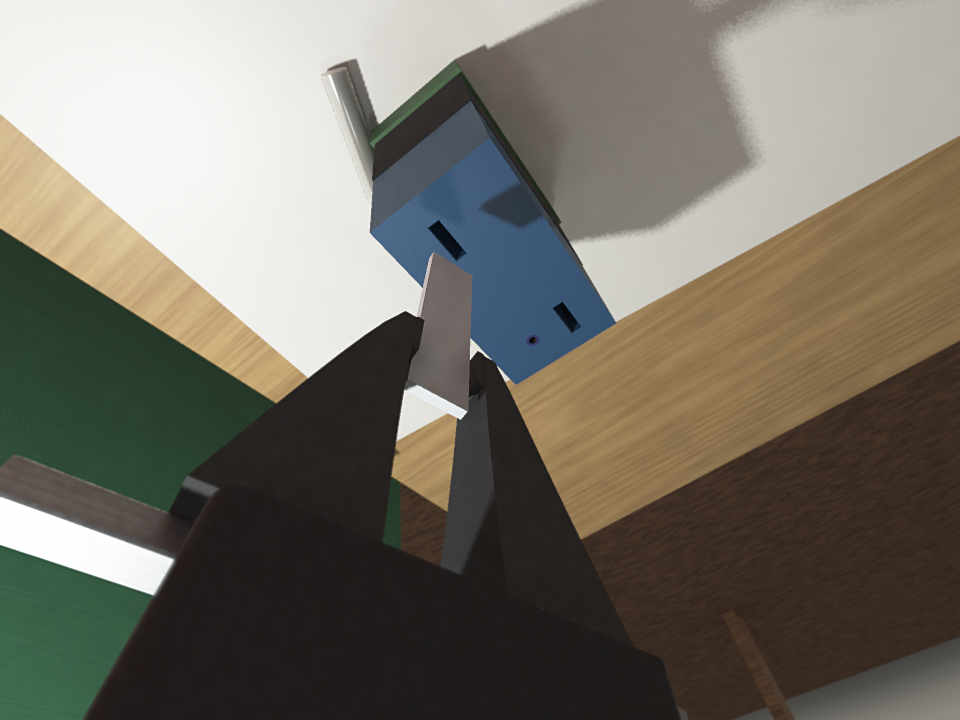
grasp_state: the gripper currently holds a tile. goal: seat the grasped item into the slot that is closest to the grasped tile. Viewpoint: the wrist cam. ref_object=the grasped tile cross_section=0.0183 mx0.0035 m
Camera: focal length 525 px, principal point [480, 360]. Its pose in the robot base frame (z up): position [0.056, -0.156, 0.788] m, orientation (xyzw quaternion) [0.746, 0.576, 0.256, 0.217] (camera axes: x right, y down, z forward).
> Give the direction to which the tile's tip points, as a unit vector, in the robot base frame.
[0.13, 0.11, -0.99]
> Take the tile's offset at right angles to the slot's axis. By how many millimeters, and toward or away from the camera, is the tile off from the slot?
2 mm toward the camera.
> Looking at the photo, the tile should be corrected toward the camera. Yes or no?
No
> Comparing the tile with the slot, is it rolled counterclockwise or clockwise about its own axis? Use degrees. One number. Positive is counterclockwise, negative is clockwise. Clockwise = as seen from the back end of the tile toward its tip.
20
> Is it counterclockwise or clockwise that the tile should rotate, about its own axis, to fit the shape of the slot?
clockwise
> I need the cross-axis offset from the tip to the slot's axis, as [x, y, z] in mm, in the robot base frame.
[2.4, 0.7, 0.0]
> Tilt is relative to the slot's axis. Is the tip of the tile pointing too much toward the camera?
No
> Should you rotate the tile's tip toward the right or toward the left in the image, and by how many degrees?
Toward the left, 7°
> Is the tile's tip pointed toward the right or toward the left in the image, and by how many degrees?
Toward the right, 7°
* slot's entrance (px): [448, 241]
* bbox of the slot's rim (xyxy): [428, 220, 466, 260]
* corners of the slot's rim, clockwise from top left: [428, 228], [438, 220], [466, 253], [456, 260]
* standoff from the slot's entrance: 28 mm
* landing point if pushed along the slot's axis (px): [445, 236]
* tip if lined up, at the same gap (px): [454, 271]
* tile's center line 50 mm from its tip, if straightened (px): [464, 340]
